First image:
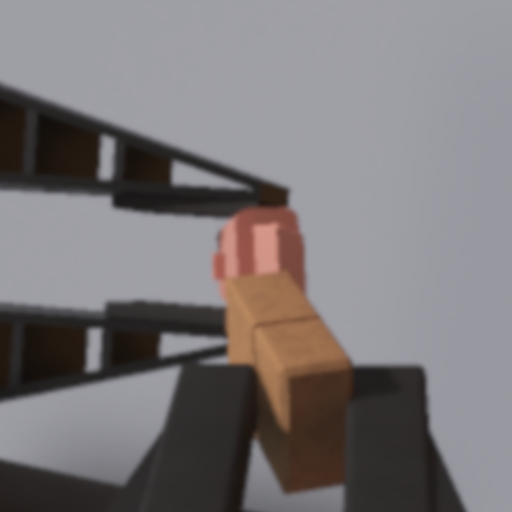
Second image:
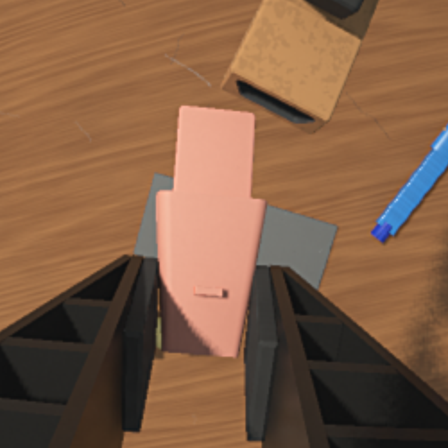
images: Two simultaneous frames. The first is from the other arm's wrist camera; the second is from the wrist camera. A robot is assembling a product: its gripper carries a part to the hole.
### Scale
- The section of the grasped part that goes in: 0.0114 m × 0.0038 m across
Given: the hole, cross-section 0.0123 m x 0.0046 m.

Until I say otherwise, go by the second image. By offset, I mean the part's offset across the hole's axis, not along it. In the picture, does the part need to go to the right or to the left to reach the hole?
It needs to go to the right.
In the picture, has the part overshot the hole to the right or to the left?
It has overshot to the left.
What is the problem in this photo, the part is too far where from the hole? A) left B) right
A
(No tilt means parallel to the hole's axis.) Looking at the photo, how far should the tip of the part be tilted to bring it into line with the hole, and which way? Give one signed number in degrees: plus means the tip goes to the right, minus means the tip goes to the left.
20.6°
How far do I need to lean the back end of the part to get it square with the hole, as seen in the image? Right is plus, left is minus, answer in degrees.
-20.6°
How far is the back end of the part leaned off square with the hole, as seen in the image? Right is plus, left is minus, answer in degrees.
20.6°
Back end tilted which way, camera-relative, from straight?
Away from the camera.
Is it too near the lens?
No
